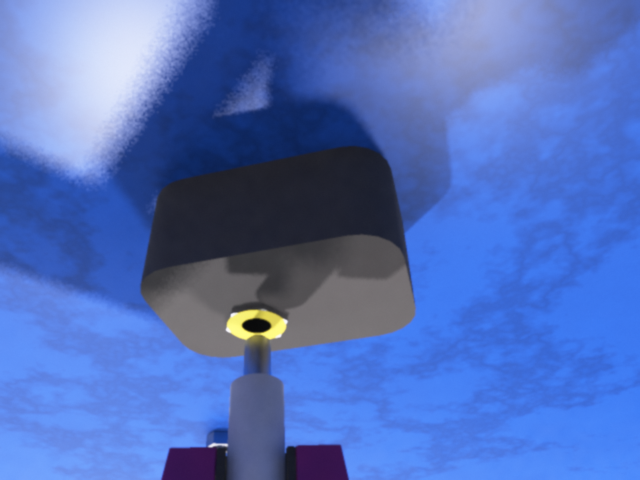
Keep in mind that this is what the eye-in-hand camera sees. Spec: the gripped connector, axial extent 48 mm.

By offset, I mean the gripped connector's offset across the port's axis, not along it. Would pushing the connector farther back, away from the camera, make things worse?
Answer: Yes

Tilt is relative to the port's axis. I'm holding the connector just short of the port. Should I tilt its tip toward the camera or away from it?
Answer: Toward the camera.

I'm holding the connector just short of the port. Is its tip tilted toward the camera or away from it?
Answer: Away from the camera.

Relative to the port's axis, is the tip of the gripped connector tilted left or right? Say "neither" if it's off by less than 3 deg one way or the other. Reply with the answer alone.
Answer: neither
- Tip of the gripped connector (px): (257, 339)
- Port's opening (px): (256, 325)
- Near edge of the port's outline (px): (256, 317)
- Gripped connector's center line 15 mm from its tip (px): (256, 405)
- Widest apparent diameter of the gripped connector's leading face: 18 px
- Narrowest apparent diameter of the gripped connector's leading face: 10 px
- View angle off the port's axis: 59 deg
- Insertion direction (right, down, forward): [-0.03, -0.78, 0.63]
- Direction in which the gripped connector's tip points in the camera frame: [-0.06, -0.74, 0.67]
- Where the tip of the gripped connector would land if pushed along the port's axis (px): (258, 329)
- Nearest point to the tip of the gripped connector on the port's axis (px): (256, 336)
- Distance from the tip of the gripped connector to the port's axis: 0.001 m
